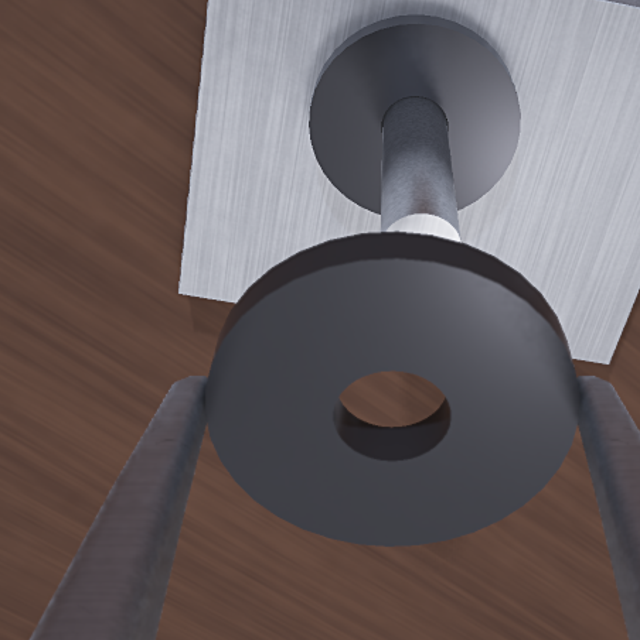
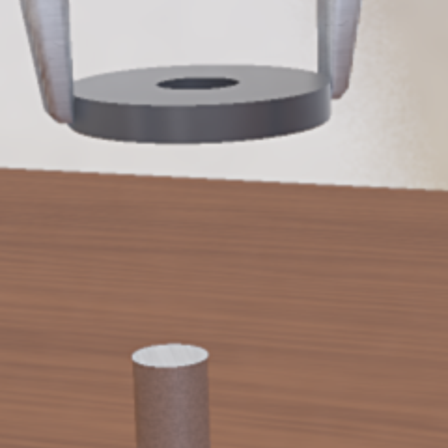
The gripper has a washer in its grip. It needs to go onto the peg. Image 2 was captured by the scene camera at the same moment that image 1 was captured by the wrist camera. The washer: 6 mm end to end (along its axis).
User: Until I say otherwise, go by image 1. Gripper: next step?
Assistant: Shift the washer 4.2 mm to the right and 5.5 mm further from the camera. Then slide it straight on.
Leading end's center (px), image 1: (392, 384)
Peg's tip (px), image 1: (420, 249)
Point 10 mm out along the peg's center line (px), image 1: (422, 284)
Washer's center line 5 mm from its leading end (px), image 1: (392, 412)
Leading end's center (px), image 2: (198, 120)
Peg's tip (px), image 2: (169, 355)
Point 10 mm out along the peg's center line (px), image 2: (167, 296)
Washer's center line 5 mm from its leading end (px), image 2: (197, 88)
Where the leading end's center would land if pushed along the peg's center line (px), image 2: (206, 360)
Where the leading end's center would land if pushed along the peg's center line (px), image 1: (392, 219)
